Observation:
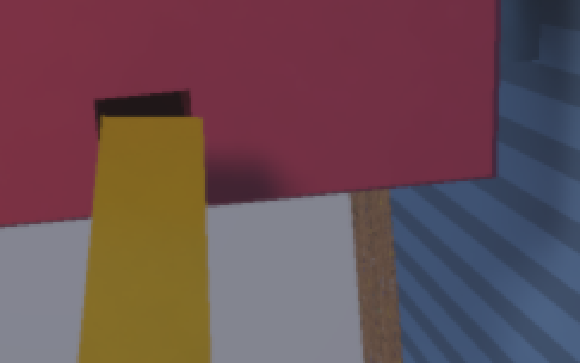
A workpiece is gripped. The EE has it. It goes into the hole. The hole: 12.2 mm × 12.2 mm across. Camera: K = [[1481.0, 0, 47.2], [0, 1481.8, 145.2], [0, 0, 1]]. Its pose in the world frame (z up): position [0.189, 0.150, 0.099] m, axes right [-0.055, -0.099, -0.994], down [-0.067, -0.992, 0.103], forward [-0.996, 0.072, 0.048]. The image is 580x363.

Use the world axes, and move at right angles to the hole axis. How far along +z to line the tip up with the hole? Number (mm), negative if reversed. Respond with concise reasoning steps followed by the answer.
Move right ≈ -0.4 mm, along [0.02, 0.04, -1.00]
Move to the far side ≈ 2.9 mm, along [-0.51, -0.86, -0.04]
z: -0.4 × -1.0 + 2.9 × -0.04 = 0.3 mm
Answer: 0.3
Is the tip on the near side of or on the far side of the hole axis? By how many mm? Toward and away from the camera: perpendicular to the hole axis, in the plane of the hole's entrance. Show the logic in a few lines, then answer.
Tip at (151, 159), hole at (145, 137)
Gap along the axis ≈ 11.8 mm
Pushed straight in, it lands at (145, 116)
Its miss has a component of 20.4 px to the near side
Scale that way ≈ 7.01 px/mm
Offset = 20.4 / 7.01 = 2.9 mm
Answer: Near side, 2.9 mm
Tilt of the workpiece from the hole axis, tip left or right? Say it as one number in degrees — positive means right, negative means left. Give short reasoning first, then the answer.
Tip at (151, 159)
30 mm back along its center line: (147, 297)
If it were straight, that would be at (171, 295)
The difference has a component of 23.8 px left
At about 9.8 px/mm, that's 23.8 / 9.8 = 2.4 mm
Its rear end leans asin(2.4 / 30) = 5° that way, so its tip points right
Answer: 5
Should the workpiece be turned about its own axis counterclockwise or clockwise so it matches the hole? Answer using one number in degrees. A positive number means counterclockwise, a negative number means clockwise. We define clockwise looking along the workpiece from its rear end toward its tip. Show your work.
Across its tip, its midline runs from (106, 159) to (197, 160)
Matched to the hole, that would run from (106, 162) to (197, 156)
So it's rolled about 5° clockwise
Answer: 5
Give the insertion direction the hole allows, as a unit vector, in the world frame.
[-0.86, 0.51, 0.00]
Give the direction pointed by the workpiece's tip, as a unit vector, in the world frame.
[-0.85, 0.51, -0.08]
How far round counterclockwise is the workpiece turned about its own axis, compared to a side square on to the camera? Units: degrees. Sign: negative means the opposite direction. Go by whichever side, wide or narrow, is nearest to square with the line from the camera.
1
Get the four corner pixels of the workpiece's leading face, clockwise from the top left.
(105, 118), (198, 119), (196, 200), (106, 198)
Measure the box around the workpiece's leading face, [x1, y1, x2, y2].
[105, 118, 198, 200]
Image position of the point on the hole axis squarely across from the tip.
(151, 181)
